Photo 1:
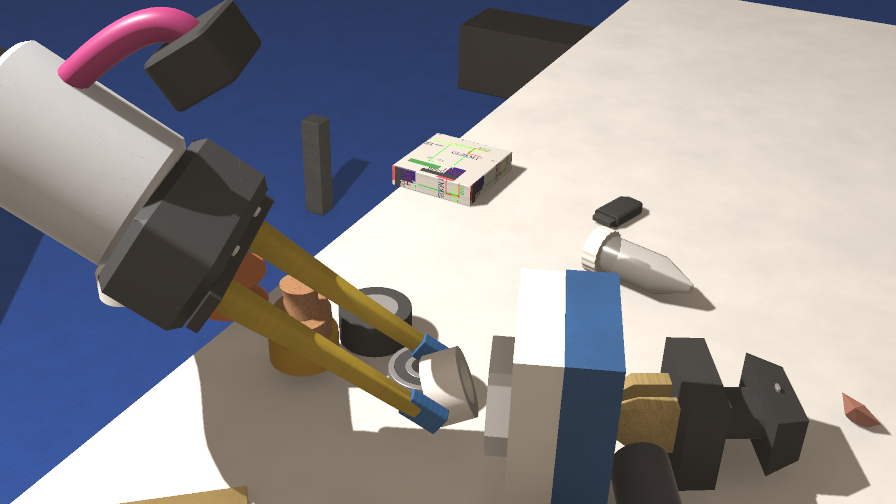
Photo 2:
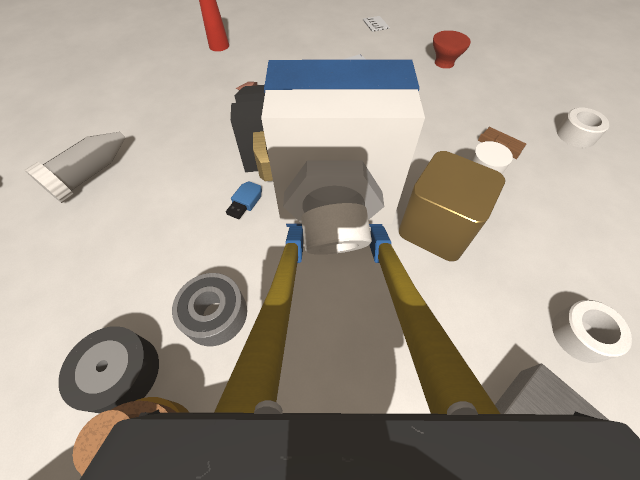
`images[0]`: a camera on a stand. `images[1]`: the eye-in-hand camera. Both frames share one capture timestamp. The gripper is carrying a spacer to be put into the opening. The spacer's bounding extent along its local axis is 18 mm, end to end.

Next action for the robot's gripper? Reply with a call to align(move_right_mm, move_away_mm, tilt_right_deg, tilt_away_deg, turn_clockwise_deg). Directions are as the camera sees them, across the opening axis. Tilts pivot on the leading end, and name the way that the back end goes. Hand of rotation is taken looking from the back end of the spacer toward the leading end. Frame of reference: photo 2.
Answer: align(0.0, 7.0, -6, -20, 0)
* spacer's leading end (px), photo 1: (467, 381)
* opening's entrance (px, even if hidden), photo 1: (488, 395)
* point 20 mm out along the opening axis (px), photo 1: (446, 391)
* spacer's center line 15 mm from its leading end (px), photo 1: (437, 390)
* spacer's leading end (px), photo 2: (333, 214)
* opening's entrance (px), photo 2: (333, 206)
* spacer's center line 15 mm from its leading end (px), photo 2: (337, 241)
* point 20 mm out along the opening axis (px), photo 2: (334, 236)
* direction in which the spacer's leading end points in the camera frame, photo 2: [-0.12, -0.97, 0.21]
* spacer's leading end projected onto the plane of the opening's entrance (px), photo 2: (333, 198)
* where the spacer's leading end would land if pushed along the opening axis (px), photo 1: (489, 383)
